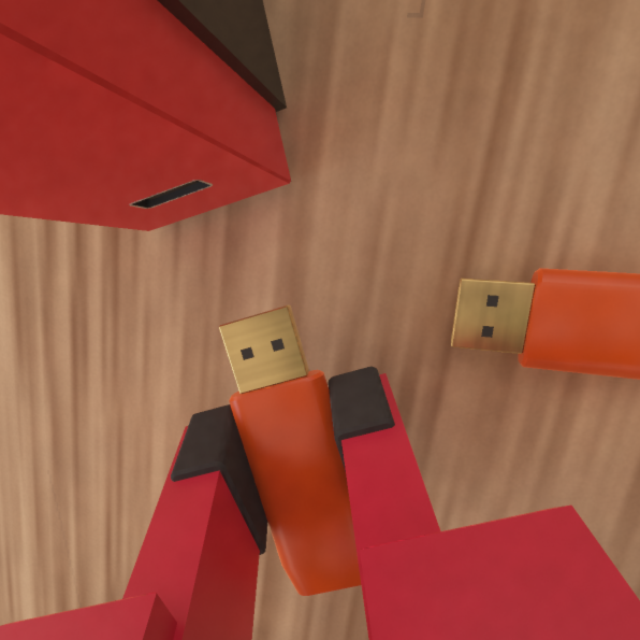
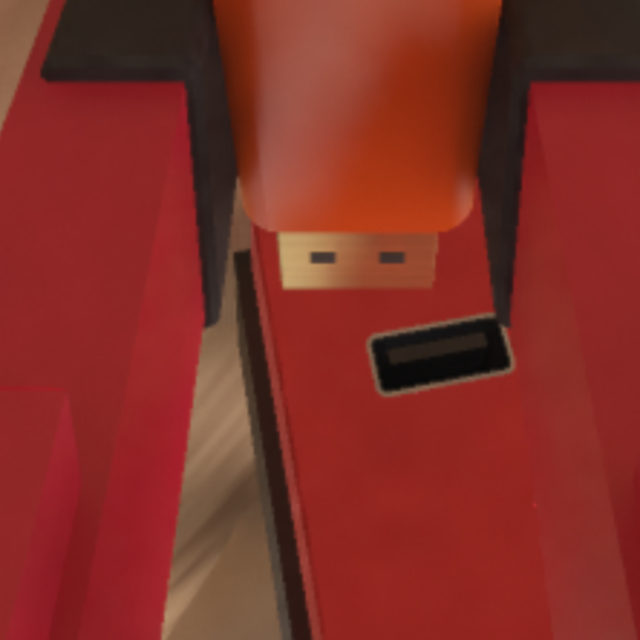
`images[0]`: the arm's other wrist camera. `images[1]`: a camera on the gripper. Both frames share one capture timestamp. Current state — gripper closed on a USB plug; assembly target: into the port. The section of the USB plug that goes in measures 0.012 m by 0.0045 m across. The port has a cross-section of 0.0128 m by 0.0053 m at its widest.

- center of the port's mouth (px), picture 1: (171, 194)
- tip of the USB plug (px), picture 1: (254, 314)
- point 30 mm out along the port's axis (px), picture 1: (219, 370)
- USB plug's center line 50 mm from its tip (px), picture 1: (334, 578)
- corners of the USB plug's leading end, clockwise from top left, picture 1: (217, 325), (287, 305), (290, 304), (224, 323)
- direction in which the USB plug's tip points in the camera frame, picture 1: [-0.28, -0.95, -0.16]
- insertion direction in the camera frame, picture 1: [-0.24, -0.96, -0.18]
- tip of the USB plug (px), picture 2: (357, 263)
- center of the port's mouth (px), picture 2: (440, 353)
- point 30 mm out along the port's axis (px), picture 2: (477, 199)
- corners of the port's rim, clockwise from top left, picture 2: (369, 339), (497, 315), (512, 368), (381, 394)
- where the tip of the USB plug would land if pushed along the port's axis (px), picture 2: (346, 370)
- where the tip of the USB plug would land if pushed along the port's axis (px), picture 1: (219, 177)
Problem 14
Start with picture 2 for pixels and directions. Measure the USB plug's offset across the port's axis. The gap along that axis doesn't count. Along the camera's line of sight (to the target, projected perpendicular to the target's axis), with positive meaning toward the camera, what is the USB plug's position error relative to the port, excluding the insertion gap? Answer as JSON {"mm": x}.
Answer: {"mm": 3.4}
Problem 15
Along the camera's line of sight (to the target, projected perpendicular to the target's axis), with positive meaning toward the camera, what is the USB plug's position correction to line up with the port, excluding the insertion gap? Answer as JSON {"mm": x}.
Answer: {"mm": -3.4}
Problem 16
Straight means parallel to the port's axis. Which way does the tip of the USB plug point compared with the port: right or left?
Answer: Right
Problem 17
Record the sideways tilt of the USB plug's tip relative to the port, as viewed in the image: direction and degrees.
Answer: Right, 3°
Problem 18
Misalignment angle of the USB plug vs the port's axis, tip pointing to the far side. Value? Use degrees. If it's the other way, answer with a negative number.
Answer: 1
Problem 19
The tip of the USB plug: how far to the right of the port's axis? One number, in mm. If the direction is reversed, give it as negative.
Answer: -8.5
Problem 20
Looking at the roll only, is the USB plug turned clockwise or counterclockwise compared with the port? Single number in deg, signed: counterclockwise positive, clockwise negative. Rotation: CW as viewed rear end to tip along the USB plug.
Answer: -12
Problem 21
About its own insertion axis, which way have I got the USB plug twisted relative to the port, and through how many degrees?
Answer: Clockwise, through 12 degrees.
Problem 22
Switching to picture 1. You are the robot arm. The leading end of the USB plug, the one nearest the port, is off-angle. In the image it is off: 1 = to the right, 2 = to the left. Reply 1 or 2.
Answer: 2
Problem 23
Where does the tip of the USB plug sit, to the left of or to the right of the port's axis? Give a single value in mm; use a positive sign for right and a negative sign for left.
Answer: 8.3
